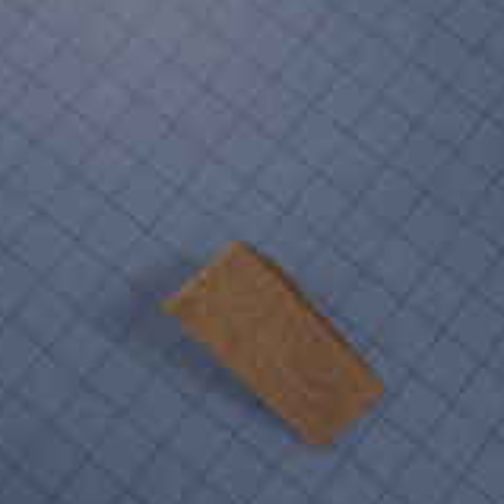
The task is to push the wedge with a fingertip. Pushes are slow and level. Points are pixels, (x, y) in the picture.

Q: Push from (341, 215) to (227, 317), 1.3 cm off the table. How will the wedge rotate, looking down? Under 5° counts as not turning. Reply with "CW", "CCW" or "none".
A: CCW
